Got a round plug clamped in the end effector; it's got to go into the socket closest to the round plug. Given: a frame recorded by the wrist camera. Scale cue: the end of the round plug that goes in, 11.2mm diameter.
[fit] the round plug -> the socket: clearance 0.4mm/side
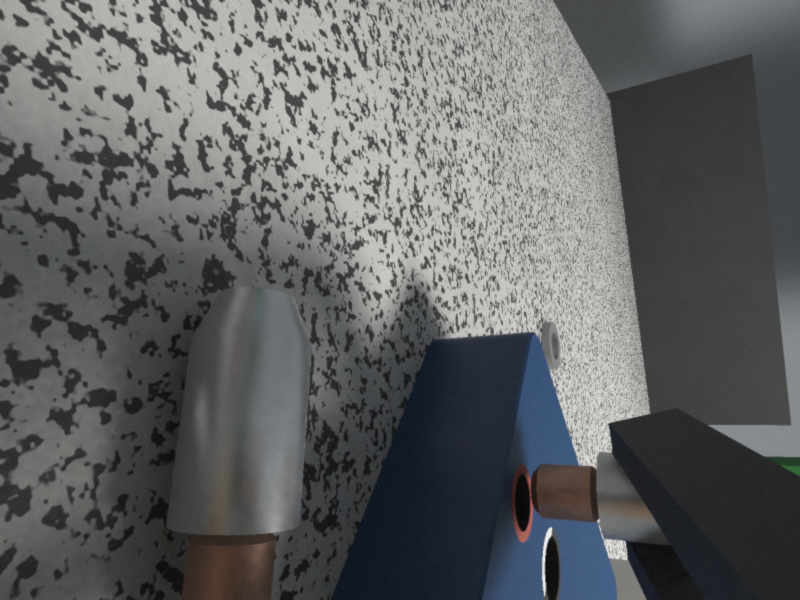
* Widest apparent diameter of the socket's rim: 58 px
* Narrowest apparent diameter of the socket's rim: 15 px
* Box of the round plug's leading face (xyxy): [530, 471, 538, 508]
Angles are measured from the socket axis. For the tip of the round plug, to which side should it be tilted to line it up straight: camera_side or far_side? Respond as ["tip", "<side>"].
["tip", "far_side"]
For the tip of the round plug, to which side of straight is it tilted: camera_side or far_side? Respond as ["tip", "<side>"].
["tip", "camera_side"]
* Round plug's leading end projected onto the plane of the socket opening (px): (523, 489)
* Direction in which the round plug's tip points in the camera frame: [-0.89, 0.09, 0.44]
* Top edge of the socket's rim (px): (522, 473)
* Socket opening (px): (522, 502)
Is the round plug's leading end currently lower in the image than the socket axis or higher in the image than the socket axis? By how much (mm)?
Higher, 2.7 mm
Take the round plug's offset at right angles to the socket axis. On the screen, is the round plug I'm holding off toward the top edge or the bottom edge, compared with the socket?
top
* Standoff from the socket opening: 2.4 mm
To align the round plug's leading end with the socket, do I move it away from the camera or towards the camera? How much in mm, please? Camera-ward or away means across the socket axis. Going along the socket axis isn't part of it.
Towards, 0.9 mm
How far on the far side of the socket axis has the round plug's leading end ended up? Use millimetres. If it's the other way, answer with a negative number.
0.9
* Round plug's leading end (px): (534, 489)
